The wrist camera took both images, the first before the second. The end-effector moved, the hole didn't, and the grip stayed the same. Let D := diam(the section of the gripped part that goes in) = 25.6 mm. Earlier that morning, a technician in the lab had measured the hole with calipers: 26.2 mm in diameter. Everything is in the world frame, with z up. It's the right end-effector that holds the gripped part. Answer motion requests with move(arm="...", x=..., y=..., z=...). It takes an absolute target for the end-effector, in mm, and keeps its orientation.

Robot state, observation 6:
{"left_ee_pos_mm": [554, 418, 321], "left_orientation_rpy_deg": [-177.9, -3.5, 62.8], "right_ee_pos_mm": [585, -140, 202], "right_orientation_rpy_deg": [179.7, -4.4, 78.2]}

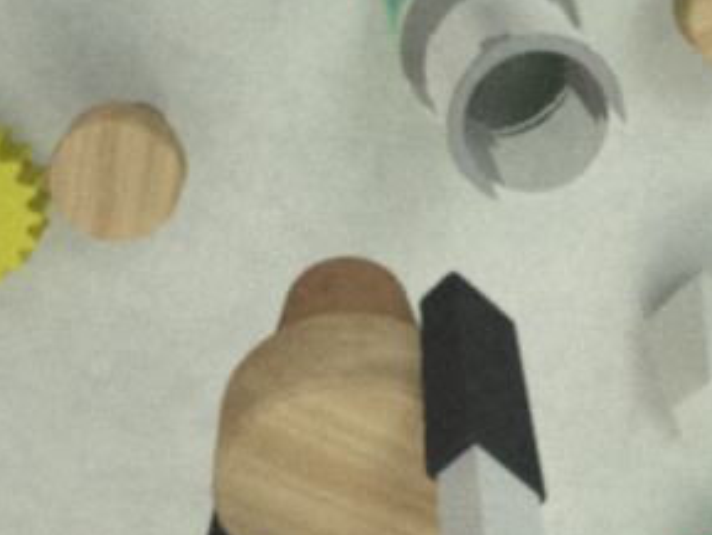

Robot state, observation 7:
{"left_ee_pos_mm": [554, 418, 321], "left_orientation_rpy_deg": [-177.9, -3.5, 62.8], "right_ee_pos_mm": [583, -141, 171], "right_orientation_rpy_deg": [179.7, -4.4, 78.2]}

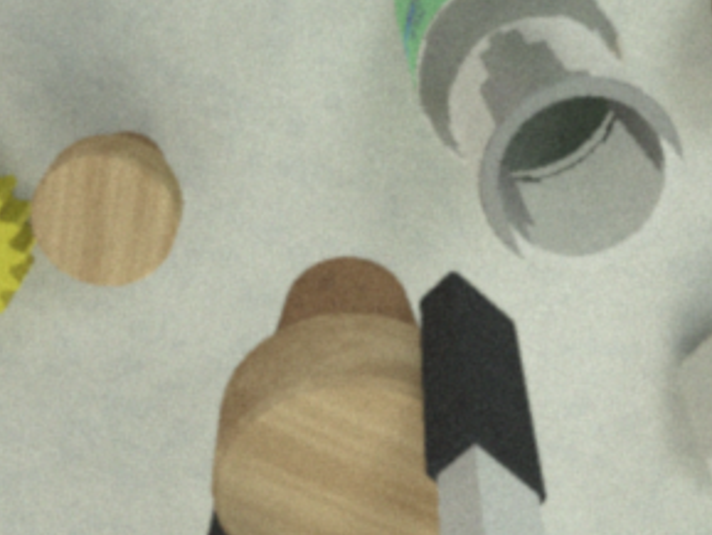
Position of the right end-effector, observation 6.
[585, -140, 202]
